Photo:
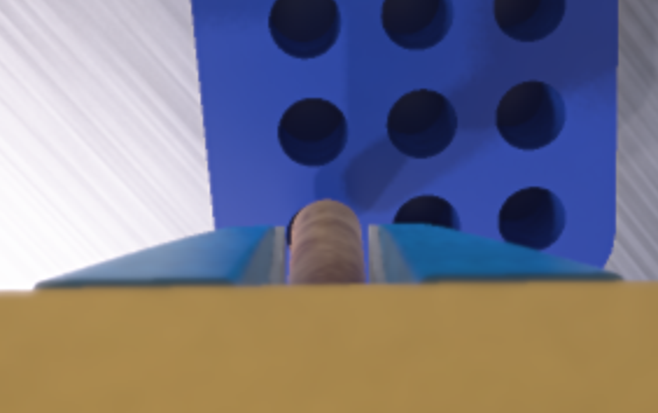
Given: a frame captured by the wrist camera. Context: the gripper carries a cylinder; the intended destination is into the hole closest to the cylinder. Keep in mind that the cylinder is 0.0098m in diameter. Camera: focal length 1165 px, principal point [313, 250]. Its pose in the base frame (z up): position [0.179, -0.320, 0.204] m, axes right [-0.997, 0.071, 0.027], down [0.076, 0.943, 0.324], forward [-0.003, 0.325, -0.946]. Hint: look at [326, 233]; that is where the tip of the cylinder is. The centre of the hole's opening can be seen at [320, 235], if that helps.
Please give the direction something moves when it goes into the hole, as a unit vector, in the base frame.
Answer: [0.00, 0.00, -1.00]
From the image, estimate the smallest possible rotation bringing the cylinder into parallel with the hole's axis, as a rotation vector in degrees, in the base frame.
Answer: [0, -2, 0]
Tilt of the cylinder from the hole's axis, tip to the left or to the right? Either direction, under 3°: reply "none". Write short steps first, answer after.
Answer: Tip at [326, 233]
20 mm back along its center line: [327, 281]
If it were straight, that would be at [332, 282]
The difference has a component of 5.3 px to the left
At about 7.95 px/mm, that's 5.3 / 7.95 = 0.7 mm
Its back end leans asin(0.7 / 20) = 2° that way, so its tip points to the right
Answer: none
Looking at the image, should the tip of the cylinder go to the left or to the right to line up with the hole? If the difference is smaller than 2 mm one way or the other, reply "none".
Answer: none
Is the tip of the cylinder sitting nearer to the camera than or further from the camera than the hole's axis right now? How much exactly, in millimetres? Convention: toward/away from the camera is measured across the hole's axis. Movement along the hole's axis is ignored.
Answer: nearer, 3.2 mm
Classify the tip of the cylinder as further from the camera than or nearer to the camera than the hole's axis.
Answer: nearer
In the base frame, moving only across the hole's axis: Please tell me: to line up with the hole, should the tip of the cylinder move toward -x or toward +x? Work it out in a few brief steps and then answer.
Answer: Move to the right ≈ -0.9 mm, along [-1.00, -0.04, 0.00]
Move further from the camera ≈ 3.2 mm, along [-0.04, 1.00, 0.00]
x: -0.9 × -1.0 + 3.2 × -0.04 = 0.8 mm
Answer: +x
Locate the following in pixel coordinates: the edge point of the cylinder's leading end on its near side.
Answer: [322, 200]
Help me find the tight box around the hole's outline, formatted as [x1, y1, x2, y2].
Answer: [286, 203, 354, 268]
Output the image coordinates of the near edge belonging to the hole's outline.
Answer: [316, 203]
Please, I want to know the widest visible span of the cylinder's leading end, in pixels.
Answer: 69 px
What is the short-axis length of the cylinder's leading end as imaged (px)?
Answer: 65 px
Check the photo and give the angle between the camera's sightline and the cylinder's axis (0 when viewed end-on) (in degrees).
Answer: 18°
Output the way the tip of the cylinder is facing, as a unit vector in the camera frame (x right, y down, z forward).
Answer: [0.01, -0.32, 0.95]
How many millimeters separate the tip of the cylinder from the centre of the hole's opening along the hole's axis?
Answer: 8.8 mm
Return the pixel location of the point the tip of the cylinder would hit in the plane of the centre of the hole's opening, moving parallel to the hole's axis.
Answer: [324, 214]
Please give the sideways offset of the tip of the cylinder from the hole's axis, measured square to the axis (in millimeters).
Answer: 3.4 mm
